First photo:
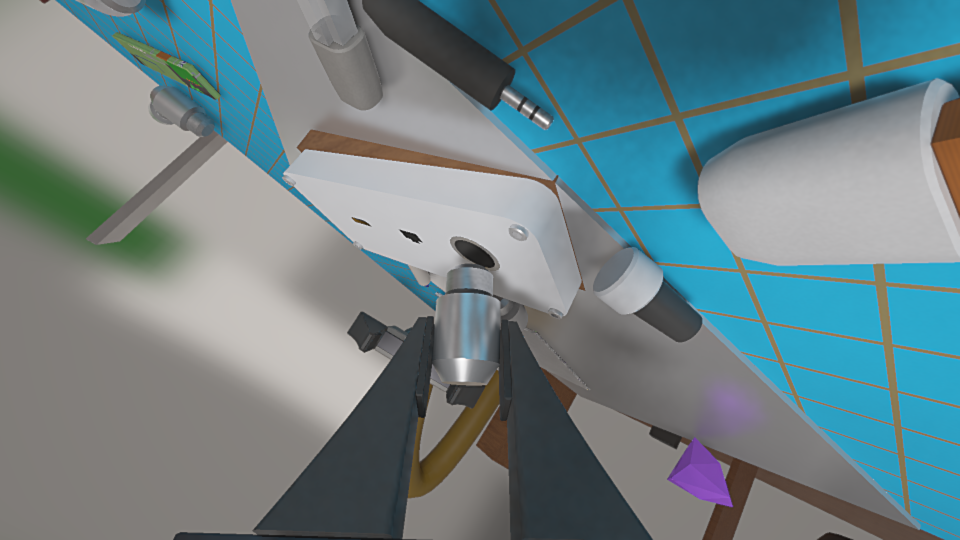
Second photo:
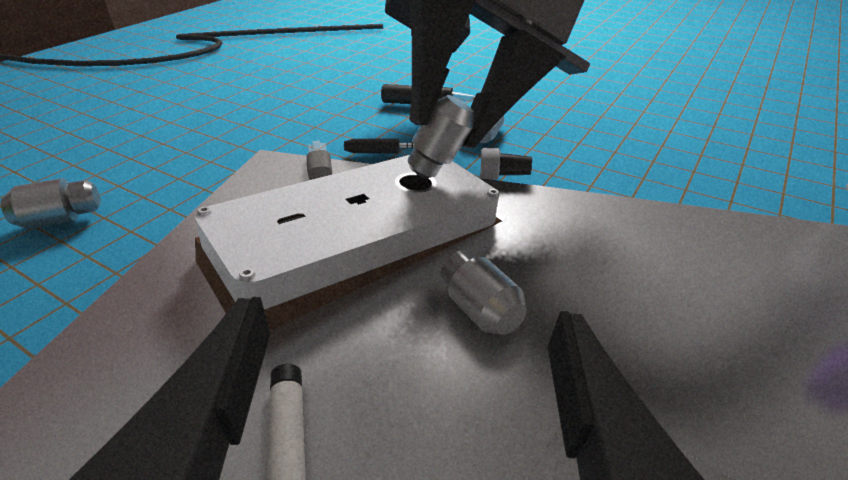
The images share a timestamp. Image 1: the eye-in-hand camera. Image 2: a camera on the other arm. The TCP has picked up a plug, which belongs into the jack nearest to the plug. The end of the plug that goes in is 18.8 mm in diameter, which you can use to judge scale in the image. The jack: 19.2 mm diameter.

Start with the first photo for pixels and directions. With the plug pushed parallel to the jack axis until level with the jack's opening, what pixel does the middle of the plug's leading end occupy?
(478, 256)
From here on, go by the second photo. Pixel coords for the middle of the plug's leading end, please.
(419, 171)
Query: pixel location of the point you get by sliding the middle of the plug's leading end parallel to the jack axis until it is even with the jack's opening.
(418, 182)
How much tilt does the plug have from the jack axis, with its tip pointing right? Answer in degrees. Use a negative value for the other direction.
-26
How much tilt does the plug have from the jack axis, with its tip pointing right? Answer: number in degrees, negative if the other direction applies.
-26
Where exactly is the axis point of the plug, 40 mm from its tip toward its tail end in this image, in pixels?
(455, 110)
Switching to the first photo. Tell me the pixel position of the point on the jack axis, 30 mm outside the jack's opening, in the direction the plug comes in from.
(436, 316)
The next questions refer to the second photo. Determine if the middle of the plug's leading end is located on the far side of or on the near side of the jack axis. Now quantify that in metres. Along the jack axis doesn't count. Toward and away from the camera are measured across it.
Far side, 0.0003 m
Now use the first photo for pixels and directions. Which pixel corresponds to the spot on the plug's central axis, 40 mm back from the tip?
(465, 371)
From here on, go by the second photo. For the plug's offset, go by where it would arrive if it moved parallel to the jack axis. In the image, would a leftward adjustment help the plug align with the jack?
Yes
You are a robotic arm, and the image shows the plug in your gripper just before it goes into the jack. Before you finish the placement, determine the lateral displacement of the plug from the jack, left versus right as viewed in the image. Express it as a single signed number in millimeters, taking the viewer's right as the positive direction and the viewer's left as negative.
+1.8 mm
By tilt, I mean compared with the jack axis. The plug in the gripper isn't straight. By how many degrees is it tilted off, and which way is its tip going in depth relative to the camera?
6°, tip toward the camera
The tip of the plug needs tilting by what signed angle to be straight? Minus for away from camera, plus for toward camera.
-6°
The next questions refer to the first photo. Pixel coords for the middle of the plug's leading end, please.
(470, 269)
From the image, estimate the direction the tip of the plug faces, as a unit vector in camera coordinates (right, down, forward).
[0.04, -0.93, 0.37]
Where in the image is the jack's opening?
(474, 254)
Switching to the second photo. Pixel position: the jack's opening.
(415, 182)
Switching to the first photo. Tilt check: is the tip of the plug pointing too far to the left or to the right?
left
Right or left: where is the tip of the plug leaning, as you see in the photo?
left
